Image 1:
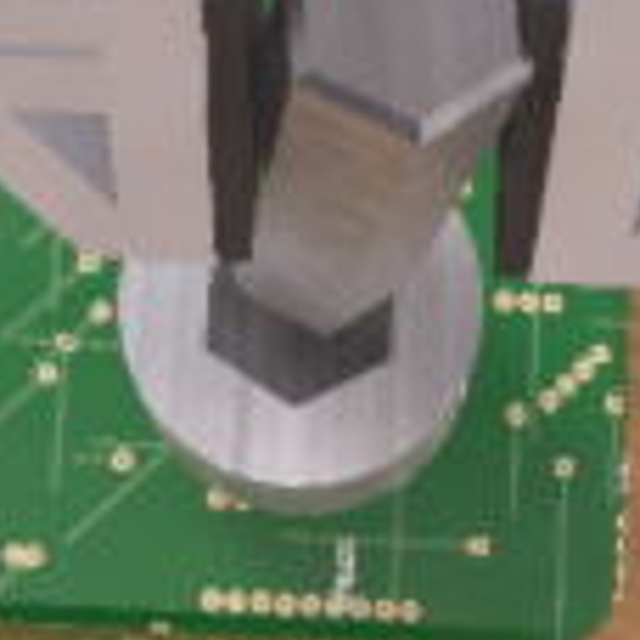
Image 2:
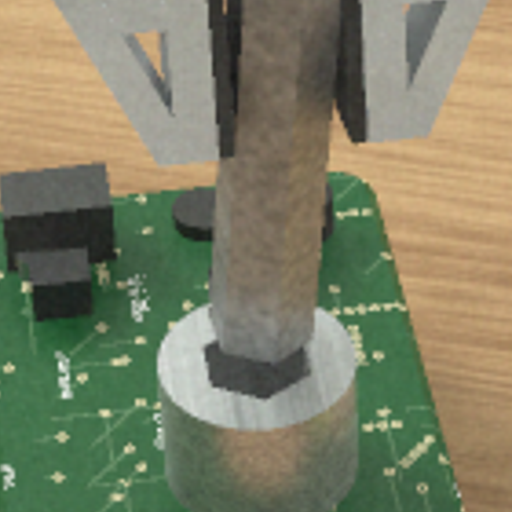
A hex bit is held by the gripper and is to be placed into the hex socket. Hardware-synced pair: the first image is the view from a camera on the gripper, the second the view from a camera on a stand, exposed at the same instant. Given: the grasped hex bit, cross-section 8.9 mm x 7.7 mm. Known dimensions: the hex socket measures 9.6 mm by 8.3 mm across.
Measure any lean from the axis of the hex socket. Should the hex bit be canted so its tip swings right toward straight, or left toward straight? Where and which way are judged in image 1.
Right

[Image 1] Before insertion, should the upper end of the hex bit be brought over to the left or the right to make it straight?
left

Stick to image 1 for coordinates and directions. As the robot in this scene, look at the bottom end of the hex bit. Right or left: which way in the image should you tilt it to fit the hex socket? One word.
right

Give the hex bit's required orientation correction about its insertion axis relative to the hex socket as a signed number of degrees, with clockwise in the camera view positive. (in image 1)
7°

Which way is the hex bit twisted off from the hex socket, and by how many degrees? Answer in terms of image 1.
Counterclockwise, 7°

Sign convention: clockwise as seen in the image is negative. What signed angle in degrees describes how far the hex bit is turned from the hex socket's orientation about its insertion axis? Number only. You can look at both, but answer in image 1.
7

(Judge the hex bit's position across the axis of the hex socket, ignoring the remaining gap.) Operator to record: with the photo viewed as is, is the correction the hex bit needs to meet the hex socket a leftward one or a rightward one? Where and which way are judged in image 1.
Leftward

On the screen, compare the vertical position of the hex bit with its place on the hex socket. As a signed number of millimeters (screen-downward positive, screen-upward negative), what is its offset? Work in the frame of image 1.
-3 mm

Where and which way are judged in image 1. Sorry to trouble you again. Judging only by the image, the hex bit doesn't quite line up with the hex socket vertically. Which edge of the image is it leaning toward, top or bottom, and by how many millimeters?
Top, 3 mm

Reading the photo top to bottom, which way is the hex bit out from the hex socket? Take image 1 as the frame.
Toward the top
